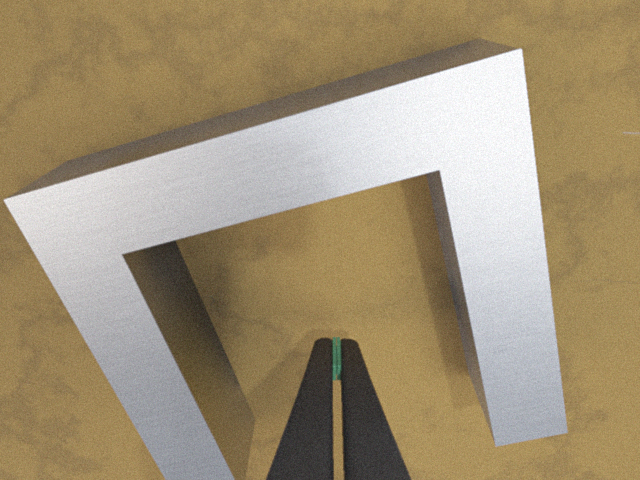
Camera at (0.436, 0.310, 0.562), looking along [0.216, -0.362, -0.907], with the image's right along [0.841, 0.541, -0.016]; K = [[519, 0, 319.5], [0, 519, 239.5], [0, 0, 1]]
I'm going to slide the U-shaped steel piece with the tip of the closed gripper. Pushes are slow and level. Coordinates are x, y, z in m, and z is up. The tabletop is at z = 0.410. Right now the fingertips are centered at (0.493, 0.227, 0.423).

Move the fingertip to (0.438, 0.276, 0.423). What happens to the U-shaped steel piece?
It slides along with almost no turn.
